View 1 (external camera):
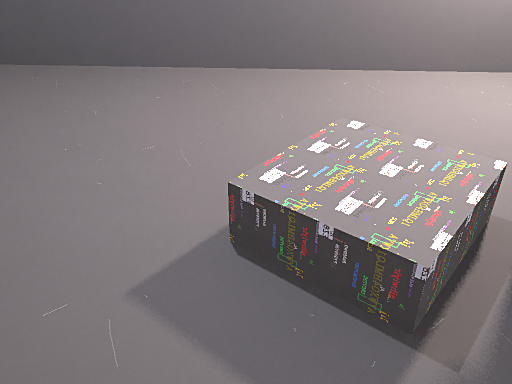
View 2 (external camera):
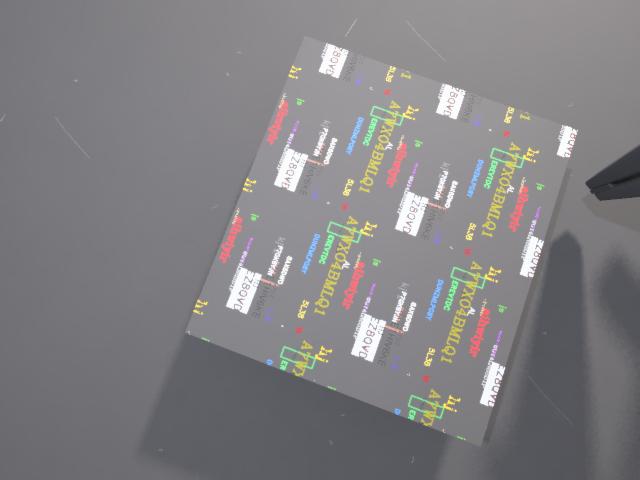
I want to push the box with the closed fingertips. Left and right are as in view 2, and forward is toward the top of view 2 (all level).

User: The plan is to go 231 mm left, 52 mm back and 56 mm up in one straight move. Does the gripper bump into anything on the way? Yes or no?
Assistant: Yes
